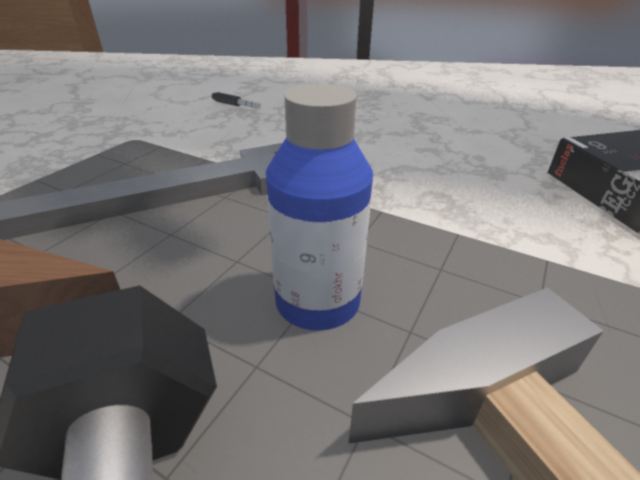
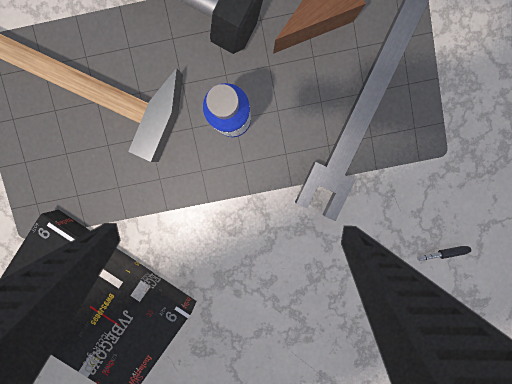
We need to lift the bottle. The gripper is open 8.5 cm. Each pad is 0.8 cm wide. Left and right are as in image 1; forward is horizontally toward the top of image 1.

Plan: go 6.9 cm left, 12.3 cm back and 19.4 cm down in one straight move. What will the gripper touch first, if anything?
Nothing
